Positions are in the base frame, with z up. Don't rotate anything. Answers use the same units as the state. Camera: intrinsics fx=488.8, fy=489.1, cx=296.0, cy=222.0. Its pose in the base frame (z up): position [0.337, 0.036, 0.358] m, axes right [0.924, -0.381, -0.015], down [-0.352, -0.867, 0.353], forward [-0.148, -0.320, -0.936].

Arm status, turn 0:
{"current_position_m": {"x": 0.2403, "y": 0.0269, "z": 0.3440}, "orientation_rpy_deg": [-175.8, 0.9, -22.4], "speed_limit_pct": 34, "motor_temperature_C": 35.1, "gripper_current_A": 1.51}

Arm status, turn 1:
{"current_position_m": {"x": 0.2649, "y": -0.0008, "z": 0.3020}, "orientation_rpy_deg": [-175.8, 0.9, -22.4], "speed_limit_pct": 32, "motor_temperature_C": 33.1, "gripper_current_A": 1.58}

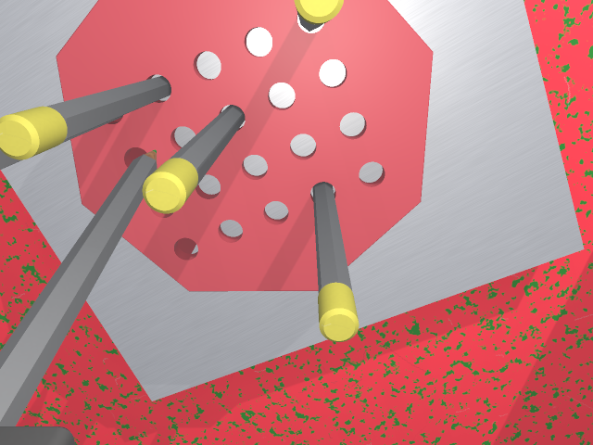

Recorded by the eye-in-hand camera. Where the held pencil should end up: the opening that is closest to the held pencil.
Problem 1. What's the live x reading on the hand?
0.2649 m
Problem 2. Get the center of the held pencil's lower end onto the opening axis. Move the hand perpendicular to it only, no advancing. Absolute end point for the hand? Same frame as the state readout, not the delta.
{"x": 0.2711, "y": -0.0027, "z": 0.3020}
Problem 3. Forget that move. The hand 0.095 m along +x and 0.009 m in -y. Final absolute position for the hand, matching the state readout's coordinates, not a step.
{"x": 0.3599, "y": -0.0098, "z": 0.3020}
